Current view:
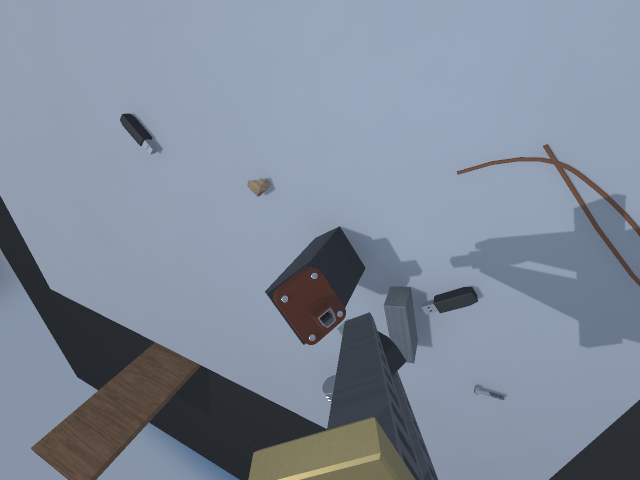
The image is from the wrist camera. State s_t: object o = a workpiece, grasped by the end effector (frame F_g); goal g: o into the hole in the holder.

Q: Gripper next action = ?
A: Shift the workpiece 0.9 mm toward the bottom of the picture. Then slide it straight in.
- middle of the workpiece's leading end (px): (346, 328)
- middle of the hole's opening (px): (327, 318)
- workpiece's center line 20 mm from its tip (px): (364, 341)
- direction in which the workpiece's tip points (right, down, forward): [-0.34, 0.00, 0.94]
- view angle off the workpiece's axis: 30 degrees
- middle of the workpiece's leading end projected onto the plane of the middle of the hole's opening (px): (328, 317)
